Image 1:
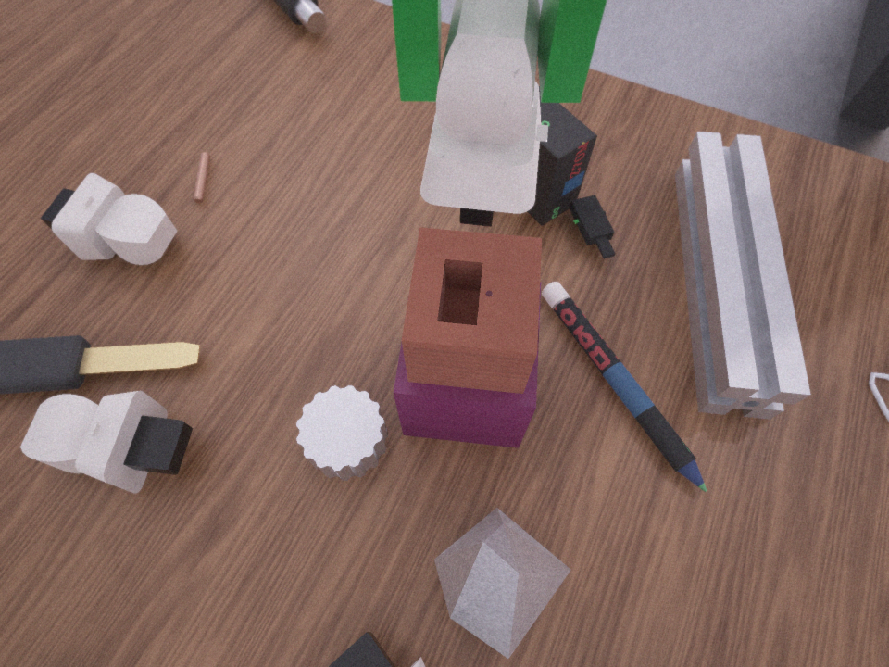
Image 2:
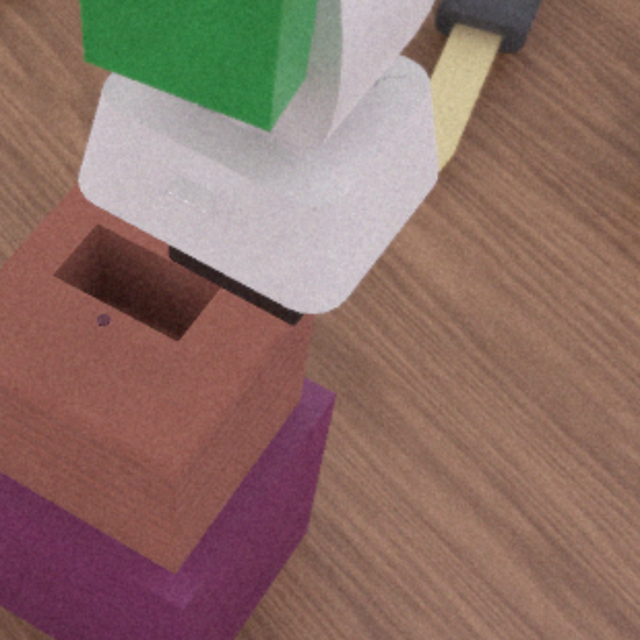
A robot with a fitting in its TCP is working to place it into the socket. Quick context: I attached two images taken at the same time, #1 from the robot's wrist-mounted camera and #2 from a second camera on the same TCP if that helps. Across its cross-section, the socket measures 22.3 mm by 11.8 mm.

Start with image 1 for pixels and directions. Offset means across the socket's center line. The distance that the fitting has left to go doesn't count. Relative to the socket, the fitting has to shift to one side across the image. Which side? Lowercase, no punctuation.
left

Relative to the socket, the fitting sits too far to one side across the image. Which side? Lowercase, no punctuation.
right

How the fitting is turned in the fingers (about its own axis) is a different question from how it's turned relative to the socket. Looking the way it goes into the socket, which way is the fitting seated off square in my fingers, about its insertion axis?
Clockwise

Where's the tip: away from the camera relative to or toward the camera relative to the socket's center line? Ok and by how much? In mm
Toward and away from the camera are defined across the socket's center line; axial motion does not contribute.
Away, 20.2 mm

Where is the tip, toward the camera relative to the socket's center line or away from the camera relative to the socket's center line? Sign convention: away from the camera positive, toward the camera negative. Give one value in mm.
20.2

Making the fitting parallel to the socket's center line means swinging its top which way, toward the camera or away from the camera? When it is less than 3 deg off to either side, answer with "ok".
ok

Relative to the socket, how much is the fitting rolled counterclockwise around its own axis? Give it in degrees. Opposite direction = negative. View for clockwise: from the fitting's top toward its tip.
-1

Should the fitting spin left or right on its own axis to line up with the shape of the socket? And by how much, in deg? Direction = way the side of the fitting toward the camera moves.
Right, 1 deg

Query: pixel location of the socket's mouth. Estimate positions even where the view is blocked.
(460, 291)

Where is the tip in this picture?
(479, 199)

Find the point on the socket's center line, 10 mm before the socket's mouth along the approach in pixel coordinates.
(461, 273)

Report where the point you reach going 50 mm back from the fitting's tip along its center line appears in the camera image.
(491, 46)

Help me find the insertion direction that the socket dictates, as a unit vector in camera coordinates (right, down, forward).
[0.01, 0.45, 0.89]

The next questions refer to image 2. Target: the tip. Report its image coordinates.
(249, 271)

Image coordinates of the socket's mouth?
(136, 281)

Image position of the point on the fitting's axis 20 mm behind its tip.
(259, 159)

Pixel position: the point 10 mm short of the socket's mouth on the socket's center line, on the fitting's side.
(135, 236)

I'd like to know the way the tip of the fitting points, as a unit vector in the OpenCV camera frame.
[0.01, 0.45, 0.89]

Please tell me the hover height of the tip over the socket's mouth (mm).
18.9 mm

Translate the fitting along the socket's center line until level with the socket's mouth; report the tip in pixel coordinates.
(242, 356)

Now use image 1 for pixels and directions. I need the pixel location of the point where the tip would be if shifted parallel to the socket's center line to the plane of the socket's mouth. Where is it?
(476, 238)
